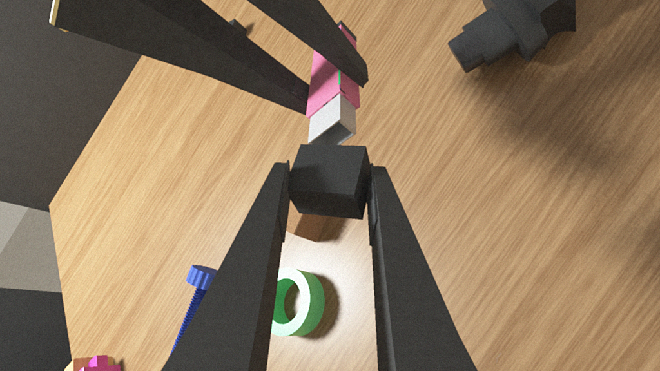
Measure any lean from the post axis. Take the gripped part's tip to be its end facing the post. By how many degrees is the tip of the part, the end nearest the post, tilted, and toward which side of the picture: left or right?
12.4° to the right
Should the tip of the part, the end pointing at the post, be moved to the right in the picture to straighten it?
No
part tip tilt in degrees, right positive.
12.4
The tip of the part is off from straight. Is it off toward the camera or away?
toward
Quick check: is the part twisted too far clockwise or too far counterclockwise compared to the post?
clockwise
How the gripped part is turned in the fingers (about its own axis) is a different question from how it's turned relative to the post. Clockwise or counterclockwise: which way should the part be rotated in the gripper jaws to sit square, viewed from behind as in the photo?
Clockwise
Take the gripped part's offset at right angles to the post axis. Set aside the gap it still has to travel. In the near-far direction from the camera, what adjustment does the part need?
Move it farther from the camera.
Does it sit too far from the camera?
No.
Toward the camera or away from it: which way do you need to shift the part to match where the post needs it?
Away
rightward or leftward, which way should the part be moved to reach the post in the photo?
leftward
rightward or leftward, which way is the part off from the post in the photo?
rightward
